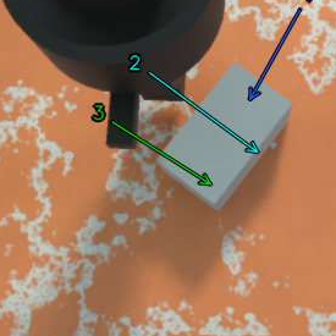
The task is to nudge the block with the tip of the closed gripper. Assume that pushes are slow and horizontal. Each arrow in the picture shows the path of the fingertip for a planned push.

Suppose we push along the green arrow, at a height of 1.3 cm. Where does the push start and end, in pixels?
From (112, 121) to (210, 184)

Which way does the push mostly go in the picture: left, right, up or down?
right

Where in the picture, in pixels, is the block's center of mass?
(226, 139)

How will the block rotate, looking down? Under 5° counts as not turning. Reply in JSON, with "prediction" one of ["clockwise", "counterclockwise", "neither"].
{"prediction": "counterclockwise"}
